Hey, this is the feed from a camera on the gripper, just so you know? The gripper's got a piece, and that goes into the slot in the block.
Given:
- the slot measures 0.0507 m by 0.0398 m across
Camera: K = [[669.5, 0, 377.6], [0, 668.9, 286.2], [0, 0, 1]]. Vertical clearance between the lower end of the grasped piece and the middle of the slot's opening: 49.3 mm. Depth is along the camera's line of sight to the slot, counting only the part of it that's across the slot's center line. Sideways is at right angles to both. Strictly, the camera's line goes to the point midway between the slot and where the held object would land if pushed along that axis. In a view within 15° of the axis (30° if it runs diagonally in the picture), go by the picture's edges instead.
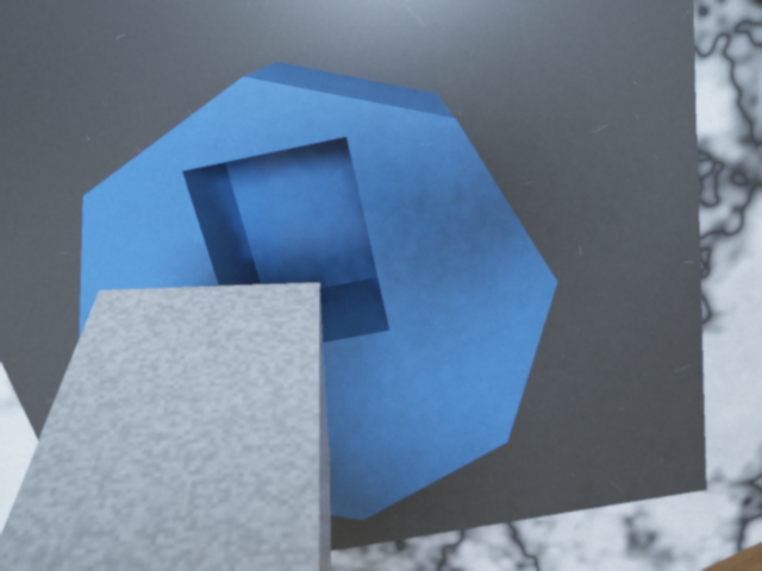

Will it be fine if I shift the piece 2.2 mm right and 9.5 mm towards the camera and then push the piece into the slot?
No. Swing the piece's back end 10° left and 14° towards the camera, pivoting on its leading end. Turn it 12° counterclockwise, as seen from its back end. Then make that move, and guide it straight in.
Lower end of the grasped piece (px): (229, 384)
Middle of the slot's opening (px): (290, 254)
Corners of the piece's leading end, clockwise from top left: (99, 290), (319, 282), (329, 456), (156, 465)
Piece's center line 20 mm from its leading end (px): (215, 476)
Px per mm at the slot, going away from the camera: 3.8
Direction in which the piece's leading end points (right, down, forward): [-0.07, -0.63, 0.78]
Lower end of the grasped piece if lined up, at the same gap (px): (257, 345)
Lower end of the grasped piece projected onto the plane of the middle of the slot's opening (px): (269, 283)
